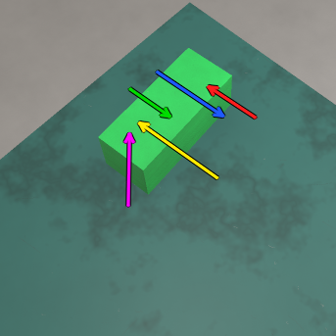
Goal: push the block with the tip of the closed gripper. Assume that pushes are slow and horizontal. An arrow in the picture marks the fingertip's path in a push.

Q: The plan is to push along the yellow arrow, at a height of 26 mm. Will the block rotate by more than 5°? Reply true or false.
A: true
